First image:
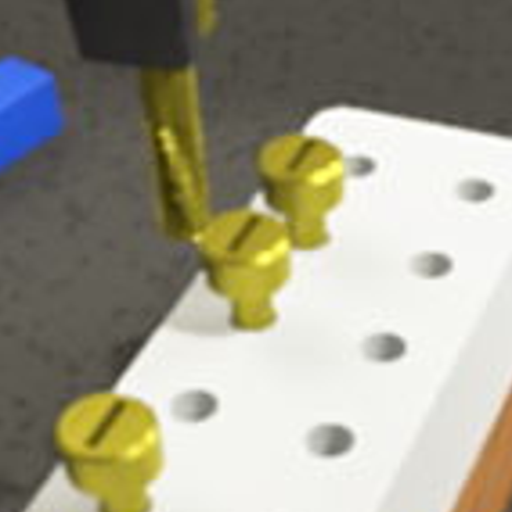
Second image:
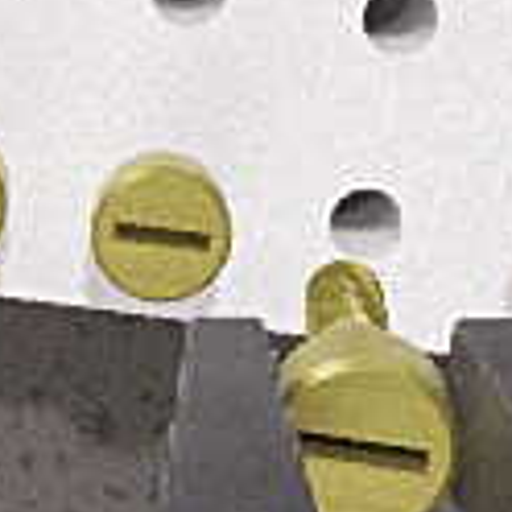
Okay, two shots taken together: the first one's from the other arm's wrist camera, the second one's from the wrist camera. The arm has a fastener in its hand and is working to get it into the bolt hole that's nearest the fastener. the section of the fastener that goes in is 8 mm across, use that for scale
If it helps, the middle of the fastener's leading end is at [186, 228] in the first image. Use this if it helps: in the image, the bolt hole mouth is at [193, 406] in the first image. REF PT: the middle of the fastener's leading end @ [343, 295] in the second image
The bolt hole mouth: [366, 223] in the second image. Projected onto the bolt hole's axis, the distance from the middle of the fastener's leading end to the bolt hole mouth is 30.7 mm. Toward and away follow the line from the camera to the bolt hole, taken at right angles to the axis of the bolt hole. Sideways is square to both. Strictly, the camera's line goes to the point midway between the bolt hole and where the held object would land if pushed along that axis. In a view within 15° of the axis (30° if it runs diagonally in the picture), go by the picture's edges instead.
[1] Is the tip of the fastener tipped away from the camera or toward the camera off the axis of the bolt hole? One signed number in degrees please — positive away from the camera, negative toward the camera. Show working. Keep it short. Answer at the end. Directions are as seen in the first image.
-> If it were straight, the fastener would be seen about 55° from end-on
It's seen about 59° from end-on
Its tail end leans 59 - 55 = 4° away from the camera, so its tip points toward the camera
Answer: -4

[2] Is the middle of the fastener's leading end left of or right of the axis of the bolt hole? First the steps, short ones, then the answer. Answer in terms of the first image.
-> Tip at [186, 228], bolt hole at [193, 406]
Gap along the axis ≈ 30.7 mm
Pushed straight in, it lands at [210, 382]
Its miss has a component of 20.6 px right
Scale that way ≈ 6.05 px/mm
Offset = 20.6 / 6.05 = 3.4 mm
Answer: Right

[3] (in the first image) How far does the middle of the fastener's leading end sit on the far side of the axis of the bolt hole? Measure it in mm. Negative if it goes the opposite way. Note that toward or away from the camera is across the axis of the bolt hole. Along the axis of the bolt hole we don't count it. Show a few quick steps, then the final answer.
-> The first image: tip at [186, 228], bolt hole at [193, 406]
The second image: tip at [343, 295], bolt hole at [366, 223]
Let g be the gap along the axis, d the offset away from the first image's camera, and s the offset to the right in the first image
s ≈ 3.4 mm
In the first image it looks 26.4 mm out along the axis: 0.74 g + 0.67 d - 0.01 s = 26.4
In the second image it looks -5.1 mm across the axis (right is positive): -1.0 d + 0.05 s = -5.1
Solving: g = 31.0 mm, d = 5.3 mm
Answer: 5.3

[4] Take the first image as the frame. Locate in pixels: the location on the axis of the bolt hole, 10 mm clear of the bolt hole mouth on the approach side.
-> [185, 359]

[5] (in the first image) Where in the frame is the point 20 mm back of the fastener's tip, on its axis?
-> [169, 103]

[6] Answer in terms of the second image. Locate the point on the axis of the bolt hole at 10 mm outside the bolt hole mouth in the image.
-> [377, 247]

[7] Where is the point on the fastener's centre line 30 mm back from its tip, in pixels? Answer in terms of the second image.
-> [357, 407]

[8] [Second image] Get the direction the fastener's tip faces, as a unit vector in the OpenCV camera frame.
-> [0.07, -0.20, 0.98]

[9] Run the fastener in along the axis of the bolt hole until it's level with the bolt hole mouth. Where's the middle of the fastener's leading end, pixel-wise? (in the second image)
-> [312, 215]

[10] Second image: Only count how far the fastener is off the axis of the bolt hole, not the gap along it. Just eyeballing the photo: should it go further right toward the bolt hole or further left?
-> It should go further right.

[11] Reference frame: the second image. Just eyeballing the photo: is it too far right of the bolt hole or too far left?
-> It's too far left.

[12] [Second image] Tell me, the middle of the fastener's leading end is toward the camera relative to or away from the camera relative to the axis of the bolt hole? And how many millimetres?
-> Toward, 3.5 mm

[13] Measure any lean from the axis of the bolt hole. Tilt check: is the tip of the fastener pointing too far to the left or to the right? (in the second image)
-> right

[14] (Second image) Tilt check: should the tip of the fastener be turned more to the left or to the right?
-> left
